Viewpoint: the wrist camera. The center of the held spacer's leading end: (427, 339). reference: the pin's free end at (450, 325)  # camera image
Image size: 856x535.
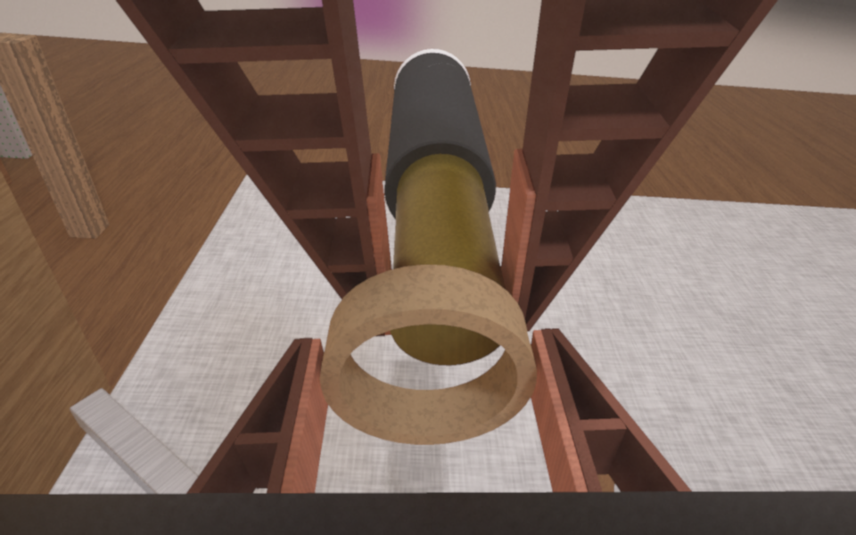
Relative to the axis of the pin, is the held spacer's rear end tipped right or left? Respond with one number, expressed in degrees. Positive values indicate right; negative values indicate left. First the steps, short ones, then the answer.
Leading end at (427, 339)
10 mm back along its center line: (428, 378)
If it were straight, that would be at (428, 377)
The difference has a component of 0.1 px right
At about 5.11 px/mm, that's 0.1 / 5.11 = 0.0 mm
Its rear end leans asin(0.0 / 10) = 0° that way
Final answer: 0
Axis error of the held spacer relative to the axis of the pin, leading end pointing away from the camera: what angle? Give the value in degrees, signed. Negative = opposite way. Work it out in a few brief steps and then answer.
If it were straight, the held spacer would be seen about 47° from end-on
It's seen about 48° from end-on
Its rear end leans 48 - 47 = 1° away from the camera, so its leading end points toward the camera
Final answer: -1
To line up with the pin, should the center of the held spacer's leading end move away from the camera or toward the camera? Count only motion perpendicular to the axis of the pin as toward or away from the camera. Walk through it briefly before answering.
Leading end at (427, 339), pin at (450, 325)
Gap along the axis ≈ 0.4 mm
Pushed straight on, it lands at (427, 338)
Its miss has a component of 11.7 px away from the camera
Scale that way ≈ 3.32 px/mm
Offset = 11.7 / 3.32 = 3.5 mm
Final answer: Toward
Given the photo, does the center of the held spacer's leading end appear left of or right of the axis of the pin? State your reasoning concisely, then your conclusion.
Leading end at (427, 339), pin at (450, 325)
Gap along the axis ≈ 0.4 mm
Pushed straight on, it lands at (427, 338)
Its miss has a component of 23.7 px left
Scale that way ≈ 4.77 px/mm
Offset = 23.7 / 4.77 = 5.0 mm
Final answer: Left
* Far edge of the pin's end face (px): (451, 365)
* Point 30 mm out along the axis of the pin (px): (460, 461)
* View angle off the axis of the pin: 46°
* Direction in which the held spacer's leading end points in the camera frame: [-0.02, -0.63, 0.77]
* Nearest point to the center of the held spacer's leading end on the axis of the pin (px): (450, 327)
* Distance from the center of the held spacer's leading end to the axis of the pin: 6.1 mm
